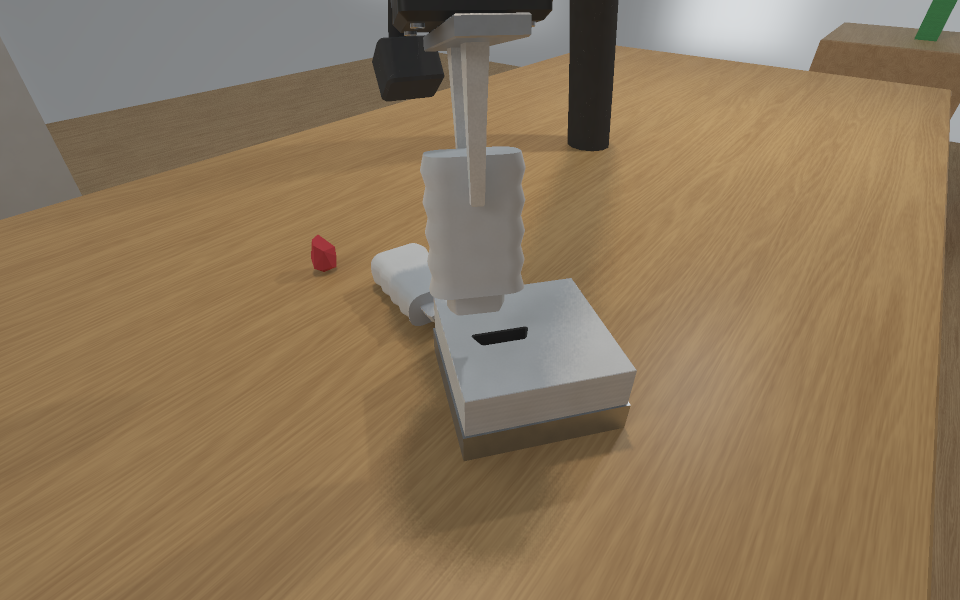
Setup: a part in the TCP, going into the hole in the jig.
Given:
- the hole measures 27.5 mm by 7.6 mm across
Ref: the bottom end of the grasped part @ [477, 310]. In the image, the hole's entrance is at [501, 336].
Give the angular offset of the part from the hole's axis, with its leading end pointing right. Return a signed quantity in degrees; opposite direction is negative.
3
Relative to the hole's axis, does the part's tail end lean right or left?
Left
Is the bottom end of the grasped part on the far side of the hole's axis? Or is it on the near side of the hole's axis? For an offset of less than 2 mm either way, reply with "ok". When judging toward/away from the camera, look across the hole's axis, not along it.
Near side
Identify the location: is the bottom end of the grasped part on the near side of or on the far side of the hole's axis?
Near side
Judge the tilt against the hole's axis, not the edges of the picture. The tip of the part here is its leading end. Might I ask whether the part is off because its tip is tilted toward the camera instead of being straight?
Yes
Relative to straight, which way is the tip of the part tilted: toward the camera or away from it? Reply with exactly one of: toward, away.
toward
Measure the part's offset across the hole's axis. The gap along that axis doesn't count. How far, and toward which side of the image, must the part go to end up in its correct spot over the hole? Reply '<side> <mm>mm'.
right 11.9mm
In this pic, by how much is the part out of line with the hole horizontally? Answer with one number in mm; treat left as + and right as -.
+11.9 mm
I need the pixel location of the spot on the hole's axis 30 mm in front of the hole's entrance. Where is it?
[504, 285]
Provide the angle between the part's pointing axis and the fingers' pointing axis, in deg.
0 deg
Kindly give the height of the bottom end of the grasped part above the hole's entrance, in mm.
17.9 mm
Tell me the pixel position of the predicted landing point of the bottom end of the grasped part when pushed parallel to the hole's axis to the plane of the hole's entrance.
[477, 339]
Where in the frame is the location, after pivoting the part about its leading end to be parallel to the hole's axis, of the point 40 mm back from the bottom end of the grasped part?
[478, 234]
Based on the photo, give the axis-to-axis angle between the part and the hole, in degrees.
12 deg
